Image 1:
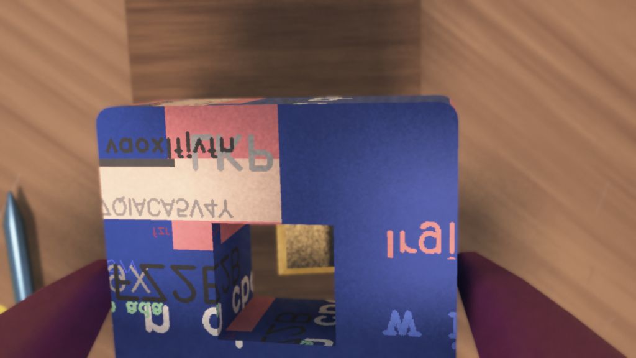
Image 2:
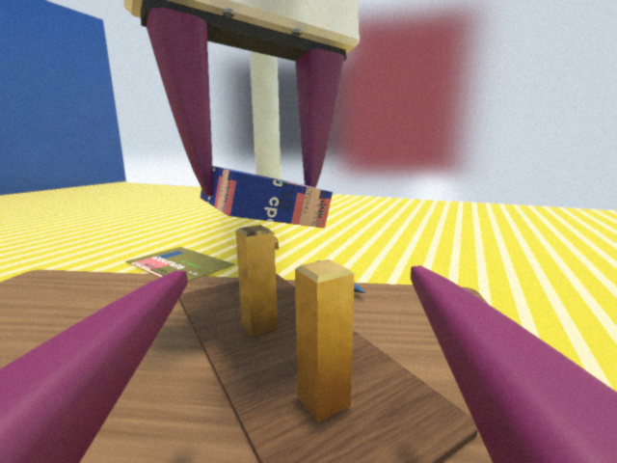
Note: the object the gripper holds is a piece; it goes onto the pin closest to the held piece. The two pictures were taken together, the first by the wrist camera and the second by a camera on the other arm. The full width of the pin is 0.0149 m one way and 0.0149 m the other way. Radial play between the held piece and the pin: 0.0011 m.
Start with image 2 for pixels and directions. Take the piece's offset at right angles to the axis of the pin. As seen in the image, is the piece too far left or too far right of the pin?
Too far right
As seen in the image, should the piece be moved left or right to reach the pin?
Left
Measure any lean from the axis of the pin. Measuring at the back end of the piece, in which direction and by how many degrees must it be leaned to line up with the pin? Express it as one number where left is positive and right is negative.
+13.3°
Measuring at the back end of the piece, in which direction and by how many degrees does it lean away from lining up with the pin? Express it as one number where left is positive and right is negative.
-13.3°
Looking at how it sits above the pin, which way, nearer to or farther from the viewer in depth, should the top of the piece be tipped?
Toward the viewer
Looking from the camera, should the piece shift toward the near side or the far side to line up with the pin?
Near side
